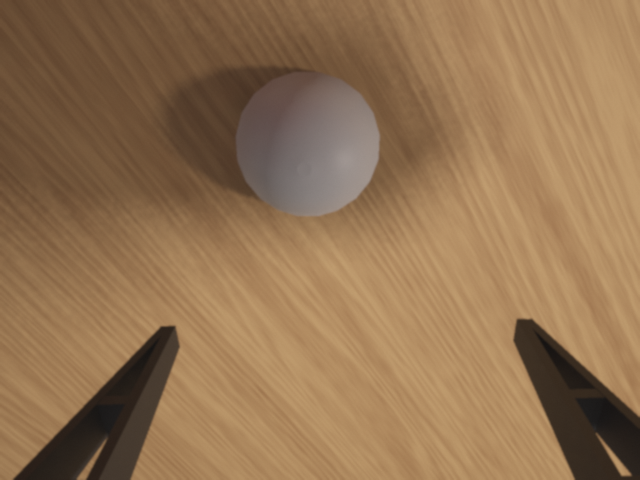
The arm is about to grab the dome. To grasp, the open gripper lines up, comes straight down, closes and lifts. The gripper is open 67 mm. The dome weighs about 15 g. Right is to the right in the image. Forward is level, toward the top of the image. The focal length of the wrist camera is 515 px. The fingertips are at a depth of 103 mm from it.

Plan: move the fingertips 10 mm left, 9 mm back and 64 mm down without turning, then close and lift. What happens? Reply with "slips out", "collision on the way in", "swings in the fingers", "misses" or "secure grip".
misses
